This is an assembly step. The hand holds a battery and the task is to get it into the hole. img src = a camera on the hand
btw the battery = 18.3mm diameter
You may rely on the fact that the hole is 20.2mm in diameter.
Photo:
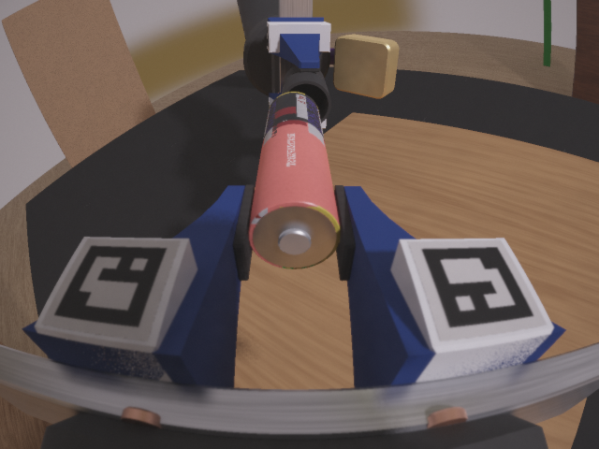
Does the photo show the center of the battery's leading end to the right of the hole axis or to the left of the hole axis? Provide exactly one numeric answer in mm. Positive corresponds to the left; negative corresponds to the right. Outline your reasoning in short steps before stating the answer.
Tip at (293, 115), hole at (305, 105)
Gap along the axis ≈ 29.7 mm
Pushed straight in, it lands at (294, 91)
Its miss has a component of 11.5 px to the left
Scale that way ≈ 2.26 px/mm
Offset = 11.5 / 2.26 = 5.1 mm
=> 5.1
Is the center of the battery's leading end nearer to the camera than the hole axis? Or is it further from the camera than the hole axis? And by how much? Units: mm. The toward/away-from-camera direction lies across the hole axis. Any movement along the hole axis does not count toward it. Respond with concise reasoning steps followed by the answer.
Tip at (293, 115), hole at (305, 105)
Gap along the axis ≈ 29.7 mm
Pushed straight in, it lands at (294, 91)
Its miss has a component of 13.6 px nearer to the camera
Scale that way ≈ 2.1 px/mm
Offset = 13.6 / 2.1 = 6.5 mm
=> Nearer, 6.5 mm
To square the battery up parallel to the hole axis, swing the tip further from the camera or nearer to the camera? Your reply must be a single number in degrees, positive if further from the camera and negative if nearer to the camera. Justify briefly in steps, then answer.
Tip at (293, 115)
50 mm back along its center line: (294, 195)
If it were straight, that would be at (292, 192)
The difference has a component of 2.4 px further from the camera
At about 3.57 px/mm, that's 2.4 / 3.57 = 0.7 mm
Its back end leans asin(0.7 / 50) = 1° that way, so its tip points nearer to the camera
=> 1
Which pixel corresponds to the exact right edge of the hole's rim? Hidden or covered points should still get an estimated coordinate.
(328, 104)
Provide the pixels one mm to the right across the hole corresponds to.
2.2
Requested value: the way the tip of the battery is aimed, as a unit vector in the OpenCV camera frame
[-0.02, -0.65, 0.76]
